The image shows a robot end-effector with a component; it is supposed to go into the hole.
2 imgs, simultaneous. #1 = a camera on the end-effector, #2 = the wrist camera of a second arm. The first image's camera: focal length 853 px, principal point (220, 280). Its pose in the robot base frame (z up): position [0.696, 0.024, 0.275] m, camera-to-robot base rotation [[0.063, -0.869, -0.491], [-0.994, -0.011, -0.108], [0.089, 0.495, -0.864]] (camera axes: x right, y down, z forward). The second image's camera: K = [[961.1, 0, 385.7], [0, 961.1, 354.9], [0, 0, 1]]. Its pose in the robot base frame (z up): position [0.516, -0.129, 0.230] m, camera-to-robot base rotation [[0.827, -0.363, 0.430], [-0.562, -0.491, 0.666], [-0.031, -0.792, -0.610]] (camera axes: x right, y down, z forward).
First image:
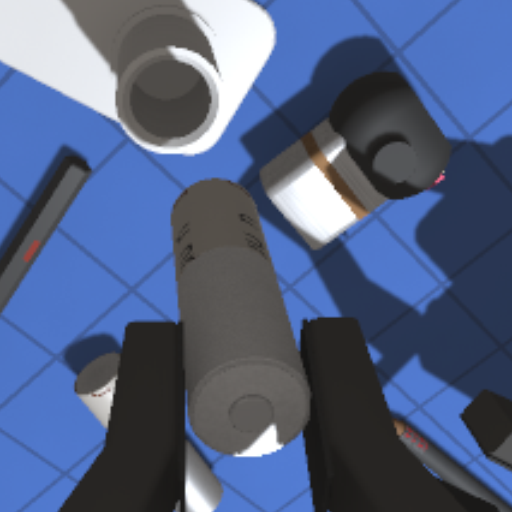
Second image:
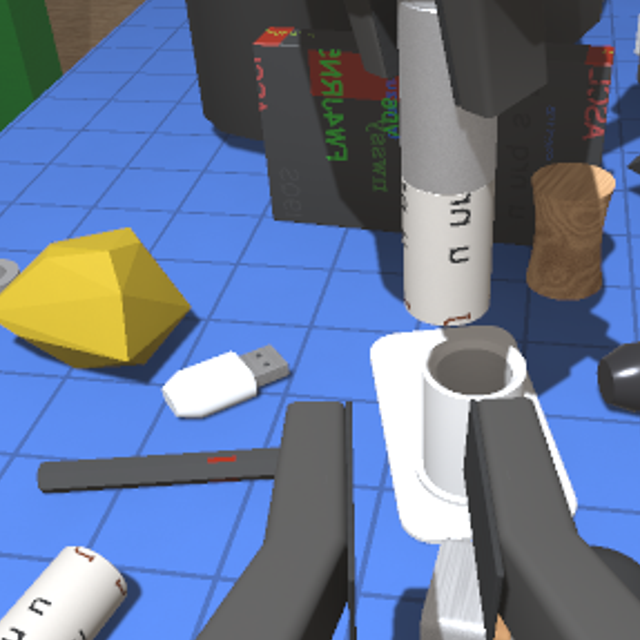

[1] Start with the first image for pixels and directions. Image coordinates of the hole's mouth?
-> (170, 102)
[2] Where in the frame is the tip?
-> (214, 217)
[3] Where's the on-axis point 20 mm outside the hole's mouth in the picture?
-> (174, 132)
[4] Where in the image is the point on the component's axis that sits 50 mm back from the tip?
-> (239, 352)
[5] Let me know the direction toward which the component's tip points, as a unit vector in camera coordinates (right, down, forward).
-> [-0.09, -0.49, 0.86]
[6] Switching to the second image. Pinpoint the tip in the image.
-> (447, 302)
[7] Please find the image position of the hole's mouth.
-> (474, 366)
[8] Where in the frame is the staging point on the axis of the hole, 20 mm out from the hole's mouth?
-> (476, 299)
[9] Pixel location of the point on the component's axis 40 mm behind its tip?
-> (448, 128)
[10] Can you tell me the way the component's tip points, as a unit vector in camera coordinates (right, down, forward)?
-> [0.03, 0.79, 0.61]
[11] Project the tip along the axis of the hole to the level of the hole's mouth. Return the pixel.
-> (446, 408)
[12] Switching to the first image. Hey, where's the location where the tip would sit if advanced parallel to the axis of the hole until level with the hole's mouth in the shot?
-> (203, 164)
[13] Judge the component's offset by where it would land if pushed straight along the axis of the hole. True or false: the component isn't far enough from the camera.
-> False
